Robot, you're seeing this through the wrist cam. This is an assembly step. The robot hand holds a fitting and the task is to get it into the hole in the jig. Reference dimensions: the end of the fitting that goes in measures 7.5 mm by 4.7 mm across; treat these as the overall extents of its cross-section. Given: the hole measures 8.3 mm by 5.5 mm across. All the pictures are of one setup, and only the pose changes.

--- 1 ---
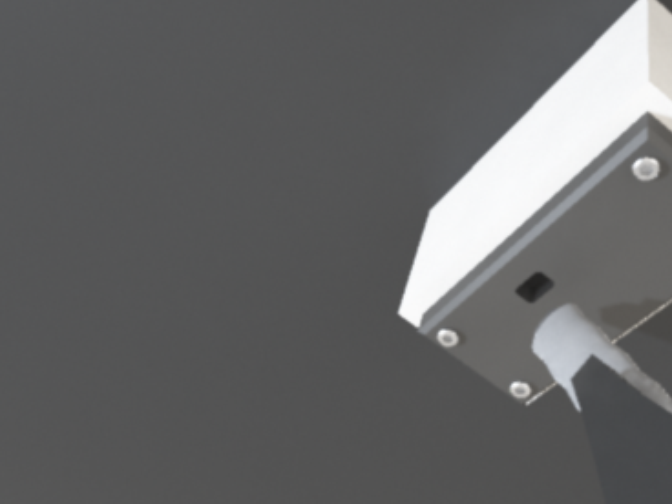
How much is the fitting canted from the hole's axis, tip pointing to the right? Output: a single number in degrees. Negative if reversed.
-17

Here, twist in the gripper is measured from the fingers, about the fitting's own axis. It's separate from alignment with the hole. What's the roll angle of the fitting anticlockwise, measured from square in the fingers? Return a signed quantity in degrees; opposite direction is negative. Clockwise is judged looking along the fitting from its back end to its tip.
-1

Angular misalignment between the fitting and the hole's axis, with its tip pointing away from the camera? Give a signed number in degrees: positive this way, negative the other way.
23
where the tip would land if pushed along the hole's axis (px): (550, 298)
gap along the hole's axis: 8 mm

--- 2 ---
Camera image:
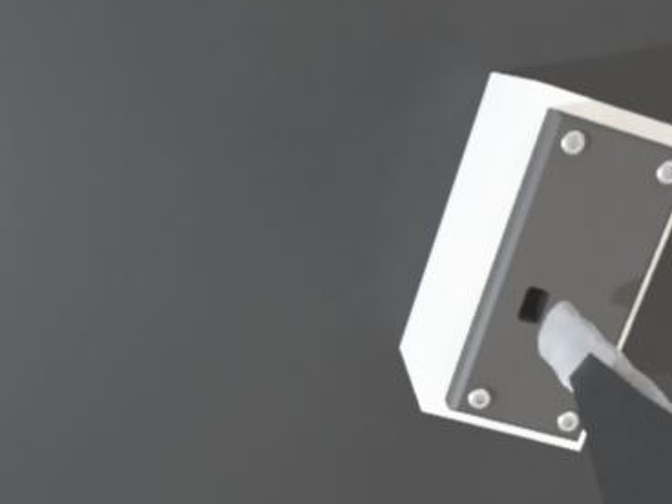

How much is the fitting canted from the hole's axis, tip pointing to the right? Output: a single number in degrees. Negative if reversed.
0

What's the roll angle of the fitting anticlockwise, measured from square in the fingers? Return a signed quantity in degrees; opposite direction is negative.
20

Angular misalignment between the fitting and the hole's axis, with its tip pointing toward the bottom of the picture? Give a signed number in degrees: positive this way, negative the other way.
0
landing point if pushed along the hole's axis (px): (534, 305)
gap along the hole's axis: 12 mm

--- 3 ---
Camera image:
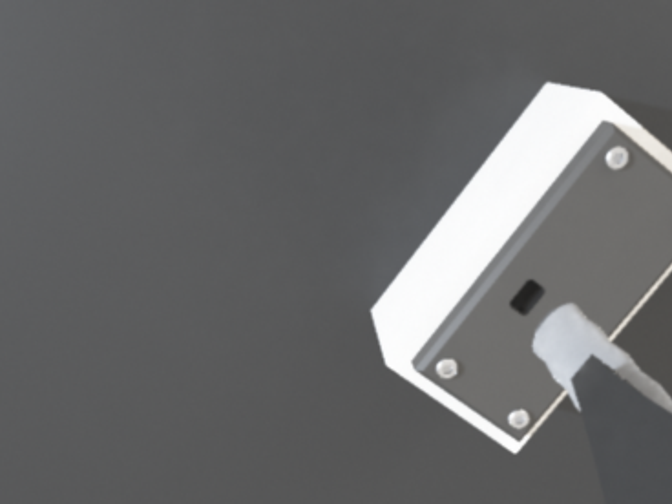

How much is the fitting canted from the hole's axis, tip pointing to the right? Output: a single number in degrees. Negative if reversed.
0

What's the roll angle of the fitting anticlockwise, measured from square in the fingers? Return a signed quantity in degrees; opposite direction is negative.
0

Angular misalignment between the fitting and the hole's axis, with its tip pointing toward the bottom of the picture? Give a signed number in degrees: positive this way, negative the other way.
0
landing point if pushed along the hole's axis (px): (527, 297)
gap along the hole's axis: 18 mm

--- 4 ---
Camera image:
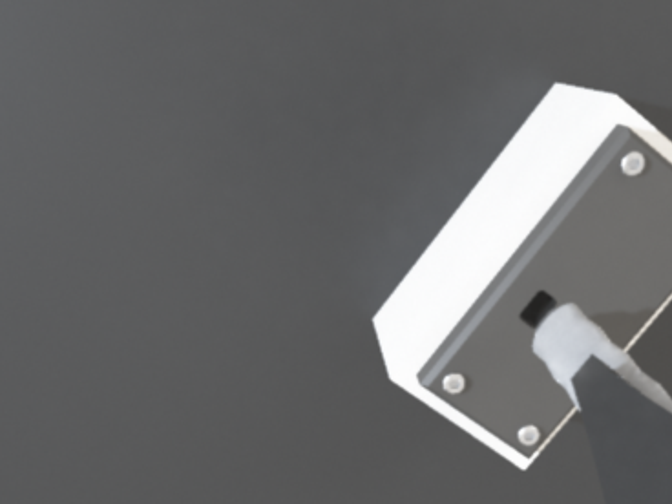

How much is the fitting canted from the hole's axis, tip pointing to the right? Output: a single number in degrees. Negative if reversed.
0

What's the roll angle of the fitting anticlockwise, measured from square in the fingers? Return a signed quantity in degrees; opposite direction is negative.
0

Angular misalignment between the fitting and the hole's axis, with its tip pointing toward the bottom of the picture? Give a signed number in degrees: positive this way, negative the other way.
0
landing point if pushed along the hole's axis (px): (538, 309)
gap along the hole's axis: 8 mm

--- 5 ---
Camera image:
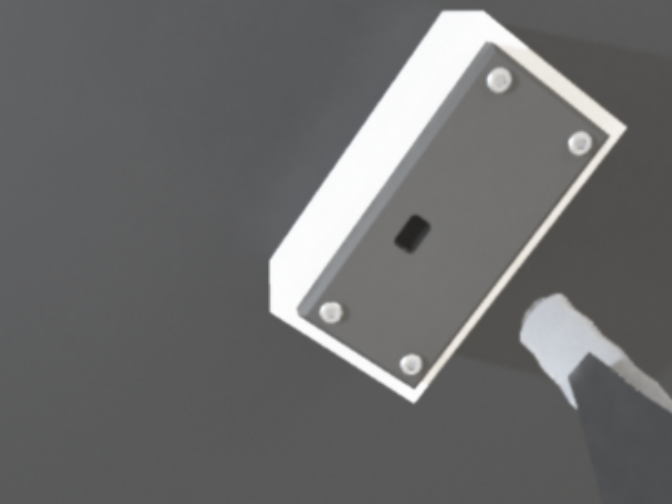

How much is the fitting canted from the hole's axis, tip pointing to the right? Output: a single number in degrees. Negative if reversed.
-2

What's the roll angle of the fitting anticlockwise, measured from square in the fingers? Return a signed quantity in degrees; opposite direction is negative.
0

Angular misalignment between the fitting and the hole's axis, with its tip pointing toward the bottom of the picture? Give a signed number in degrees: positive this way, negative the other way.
-1
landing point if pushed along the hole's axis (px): (517, 291)
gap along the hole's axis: 14 mm

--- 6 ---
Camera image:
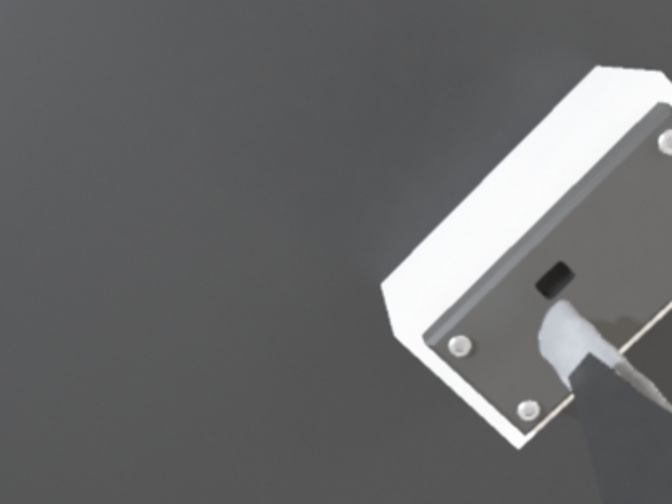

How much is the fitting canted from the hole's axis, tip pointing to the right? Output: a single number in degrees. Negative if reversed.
-2

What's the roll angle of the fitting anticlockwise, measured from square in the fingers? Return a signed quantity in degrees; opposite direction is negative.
23

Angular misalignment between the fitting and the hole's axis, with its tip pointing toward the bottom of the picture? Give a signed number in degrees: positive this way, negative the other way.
-1
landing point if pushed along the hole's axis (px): (542, 313)
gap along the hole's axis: 5 mm

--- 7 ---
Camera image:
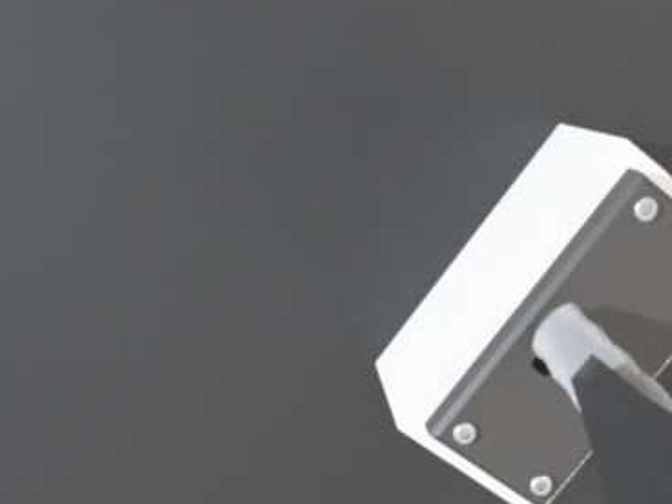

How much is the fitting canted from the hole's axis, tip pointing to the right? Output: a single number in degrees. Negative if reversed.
1

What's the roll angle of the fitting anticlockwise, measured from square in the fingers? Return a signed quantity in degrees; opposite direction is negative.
0

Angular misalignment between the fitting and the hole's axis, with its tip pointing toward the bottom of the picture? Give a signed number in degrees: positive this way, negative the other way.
-1
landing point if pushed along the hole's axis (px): (547, 320)
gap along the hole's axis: 0 mm

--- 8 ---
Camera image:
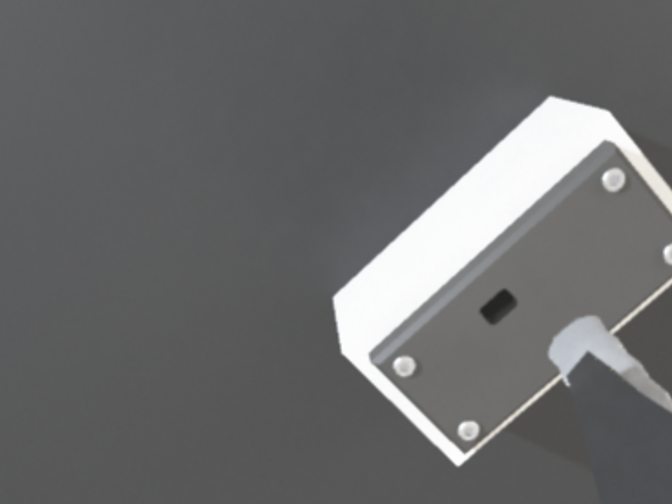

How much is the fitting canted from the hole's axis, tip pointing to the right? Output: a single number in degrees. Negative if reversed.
5

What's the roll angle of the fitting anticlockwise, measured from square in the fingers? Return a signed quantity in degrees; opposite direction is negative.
-11

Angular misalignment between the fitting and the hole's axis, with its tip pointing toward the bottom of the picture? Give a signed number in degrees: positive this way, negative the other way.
2
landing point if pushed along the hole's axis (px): (554, 315)
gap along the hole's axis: 11 mm
